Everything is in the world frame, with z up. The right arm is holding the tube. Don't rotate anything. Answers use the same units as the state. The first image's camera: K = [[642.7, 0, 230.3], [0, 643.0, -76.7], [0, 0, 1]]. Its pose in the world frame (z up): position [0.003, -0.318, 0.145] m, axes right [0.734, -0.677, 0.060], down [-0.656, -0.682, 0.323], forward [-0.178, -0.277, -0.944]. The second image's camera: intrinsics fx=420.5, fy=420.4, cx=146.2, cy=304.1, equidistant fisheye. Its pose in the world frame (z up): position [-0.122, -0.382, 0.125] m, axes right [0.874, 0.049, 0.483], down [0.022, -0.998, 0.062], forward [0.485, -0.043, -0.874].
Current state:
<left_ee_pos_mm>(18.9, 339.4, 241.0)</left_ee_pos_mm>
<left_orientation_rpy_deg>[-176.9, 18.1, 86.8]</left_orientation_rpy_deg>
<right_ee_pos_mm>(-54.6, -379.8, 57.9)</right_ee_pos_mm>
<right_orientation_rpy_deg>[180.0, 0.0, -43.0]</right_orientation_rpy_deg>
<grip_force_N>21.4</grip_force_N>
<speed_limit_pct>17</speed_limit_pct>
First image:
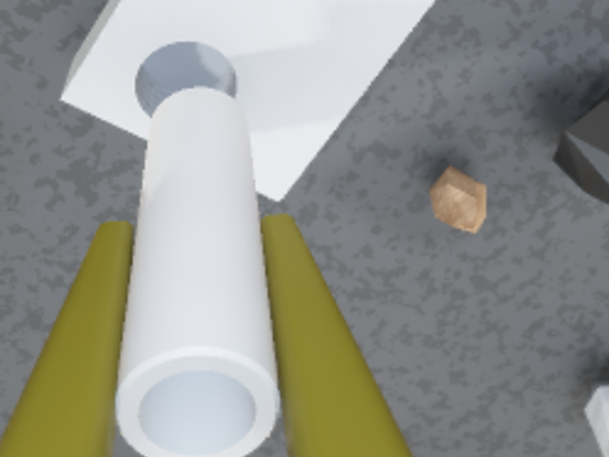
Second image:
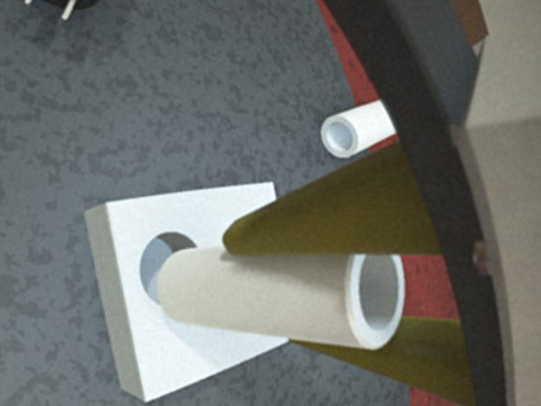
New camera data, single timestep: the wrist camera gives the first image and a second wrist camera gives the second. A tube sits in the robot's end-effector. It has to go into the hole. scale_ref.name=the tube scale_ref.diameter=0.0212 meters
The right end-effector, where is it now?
(-54.6, -379.8, 57.9)
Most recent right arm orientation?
[180.0, 0.0, -43.0]
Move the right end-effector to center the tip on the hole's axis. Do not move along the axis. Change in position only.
(0.9, 5.0, 0.0)
